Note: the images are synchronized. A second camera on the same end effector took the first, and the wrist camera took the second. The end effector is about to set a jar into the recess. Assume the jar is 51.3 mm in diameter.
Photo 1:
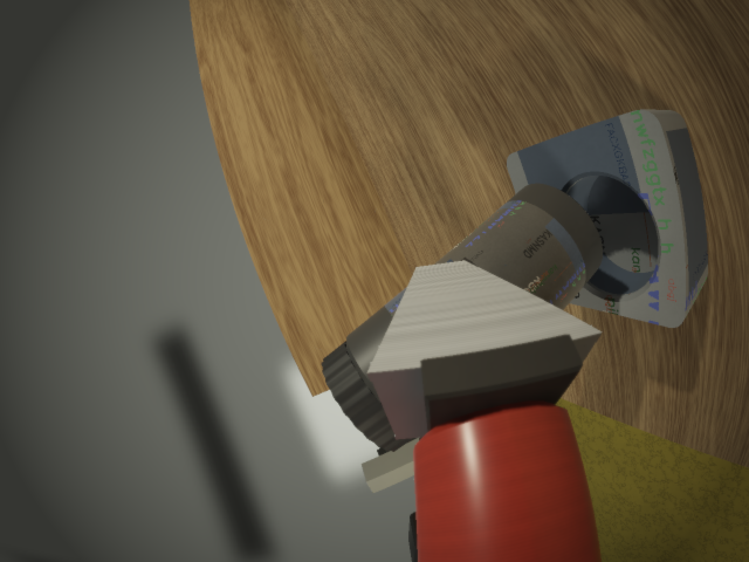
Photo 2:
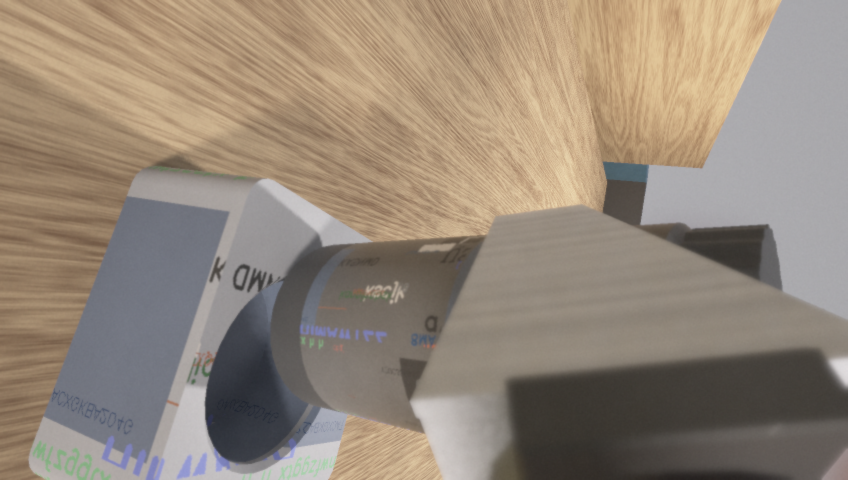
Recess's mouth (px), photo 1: [602, 239]
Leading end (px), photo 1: [559, 229]
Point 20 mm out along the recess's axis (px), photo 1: [578, 254]
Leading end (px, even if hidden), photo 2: [335, 323]
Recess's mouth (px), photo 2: [283, 370]
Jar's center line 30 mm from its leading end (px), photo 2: [404, 329]
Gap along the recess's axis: 8.9 mm
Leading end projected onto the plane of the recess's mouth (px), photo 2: [312, 318]
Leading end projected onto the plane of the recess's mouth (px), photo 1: [570, 223]

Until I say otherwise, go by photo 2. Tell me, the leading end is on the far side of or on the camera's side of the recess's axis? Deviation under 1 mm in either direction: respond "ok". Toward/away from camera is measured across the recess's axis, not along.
Far side

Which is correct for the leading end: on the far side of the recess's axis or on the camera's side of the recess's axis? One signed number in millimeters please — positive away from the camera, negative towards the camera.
6.7

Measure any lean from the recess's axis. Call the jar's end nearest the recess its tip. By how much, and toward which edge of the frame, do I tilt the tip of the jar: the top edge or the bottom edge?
5° toward the top edge

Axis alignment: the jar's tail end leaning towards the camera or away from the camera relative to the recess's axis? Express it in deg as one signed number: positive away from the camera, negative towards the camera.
-18
